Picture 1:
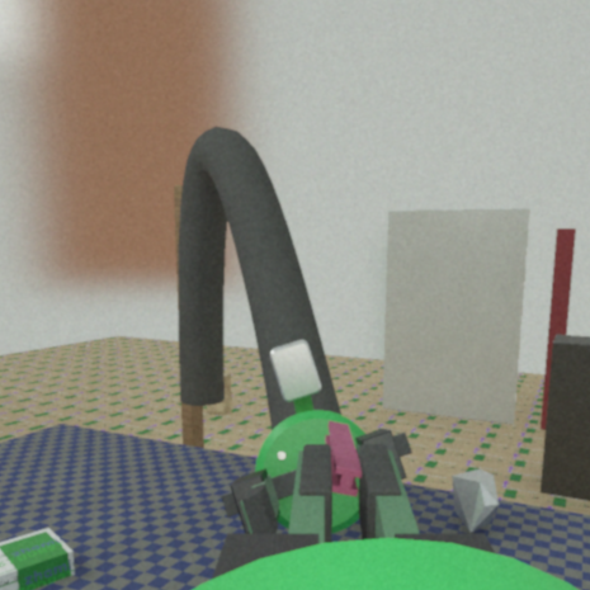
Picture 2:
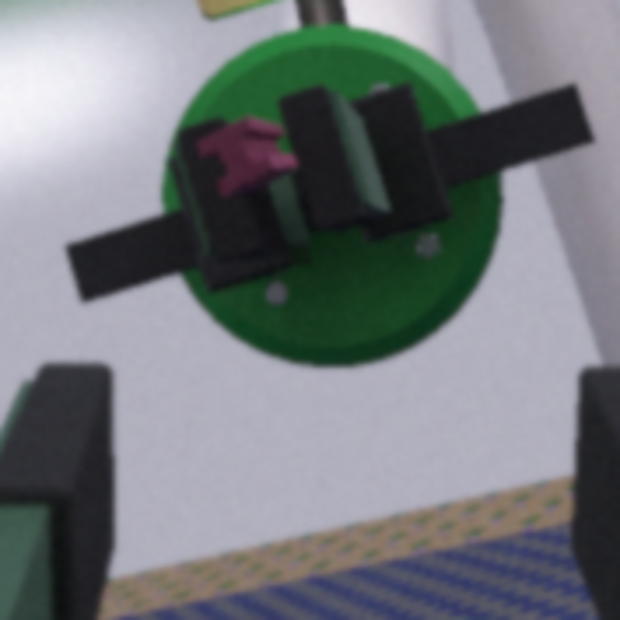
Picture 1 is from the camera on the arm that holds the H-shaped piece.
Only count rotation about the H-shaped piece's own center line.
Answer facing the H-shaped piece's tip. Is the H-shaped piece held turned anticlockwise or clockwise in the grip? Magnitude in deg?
Anticlockwise, 11°

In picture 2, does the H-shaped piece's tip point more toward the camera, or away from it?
Toward

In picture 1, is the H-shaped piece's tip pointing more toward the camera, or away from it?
Away

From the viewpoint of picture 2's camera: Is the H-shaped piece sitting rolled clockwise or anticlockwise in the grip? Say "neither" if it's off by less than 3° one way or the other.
Anticlockwise

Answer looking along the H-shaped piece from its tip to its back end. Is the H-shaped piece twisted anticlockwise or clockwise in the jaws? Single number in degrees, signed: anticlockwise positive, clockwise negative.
11
